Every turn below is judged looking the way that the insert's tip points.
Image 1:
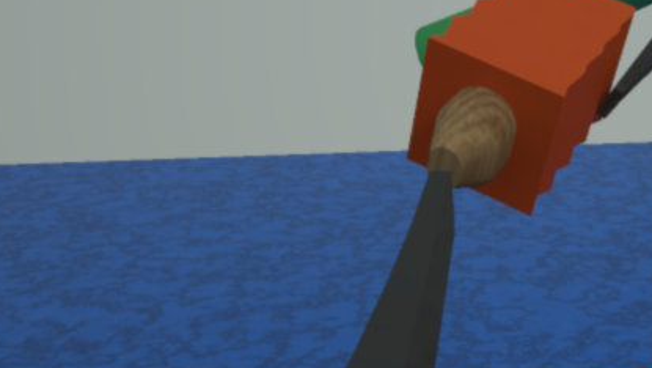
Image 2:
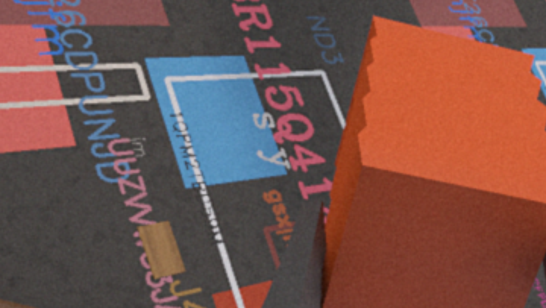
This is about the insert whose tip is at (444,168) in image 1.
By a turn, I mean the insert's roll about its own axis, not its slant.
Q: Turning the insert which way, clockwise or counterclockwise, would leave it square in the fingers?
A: Counterclockwise
